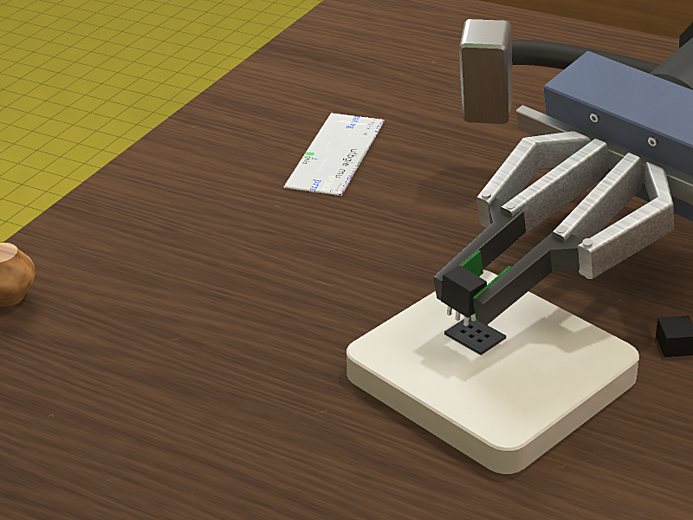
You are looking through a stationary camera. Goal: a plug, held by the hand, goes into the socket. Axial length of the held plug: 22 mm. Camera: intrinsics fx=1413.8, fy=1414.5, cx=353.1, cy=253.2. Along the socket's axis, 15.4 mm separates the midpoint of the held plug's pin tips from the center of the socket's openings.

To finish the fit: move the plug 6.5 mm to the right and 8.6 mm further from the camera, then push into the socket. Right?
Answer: Not yet. Swing the plug's top 3 degrees to the left and 2 degrees further from the camera, pivoting on its bottom. Then make that move, and guide it straight in.
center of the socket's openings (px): [475, 333]
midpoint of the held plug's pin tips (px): [461, 317]
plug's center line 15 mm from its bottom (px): [463, 290]
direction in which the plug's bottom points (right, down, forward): [-0.03, 0.80, 0.59]
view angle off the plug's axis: 51 degrees
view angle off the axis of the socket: 53 degrees
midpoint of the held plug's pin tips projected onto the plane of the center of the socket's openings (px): [460, 344]
